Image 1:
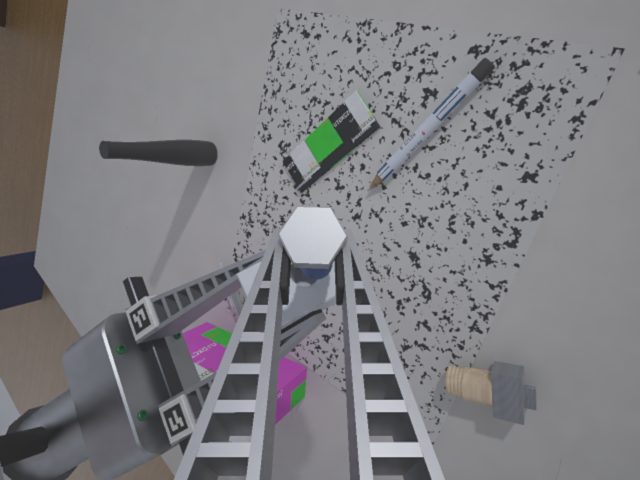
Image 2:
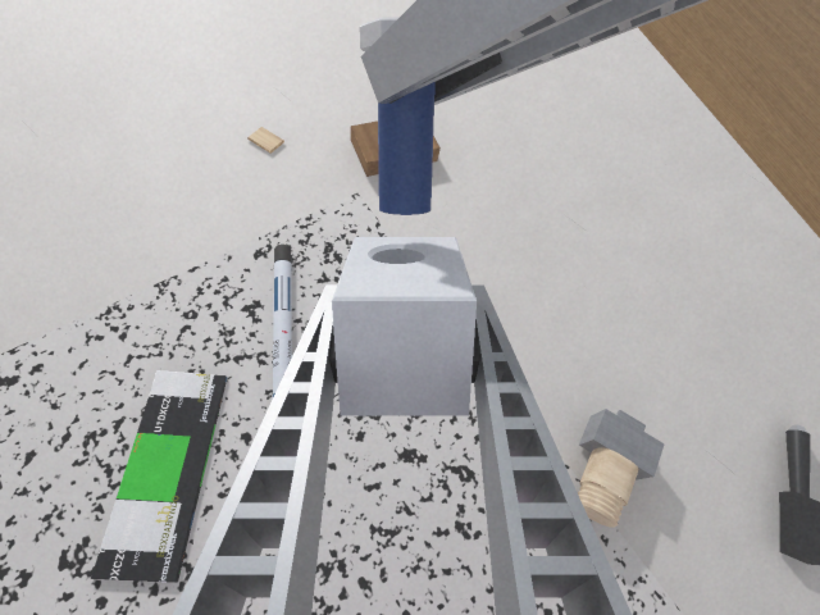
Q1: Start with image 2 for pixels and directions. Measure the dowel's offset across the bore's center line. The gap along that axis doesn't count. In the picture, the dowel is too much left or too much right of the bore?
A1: Too much right
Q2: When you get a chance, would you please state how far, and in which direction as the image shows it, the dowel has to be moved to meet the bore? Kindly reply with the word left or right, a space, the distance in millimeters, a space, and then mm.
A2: left 1.7 mm
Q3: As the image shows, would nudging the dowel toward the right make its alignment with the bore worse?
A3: Yes
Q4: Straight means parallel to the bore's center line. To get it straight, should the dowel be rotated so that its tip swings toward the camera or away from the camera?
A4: Away from the camera
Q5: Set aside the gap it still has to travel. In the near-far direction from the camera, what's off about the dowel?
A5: It's too far from the camera.
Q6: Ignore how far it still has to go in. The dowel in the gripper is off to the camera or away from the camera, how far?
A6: Away from the camera, 5.4 mm.
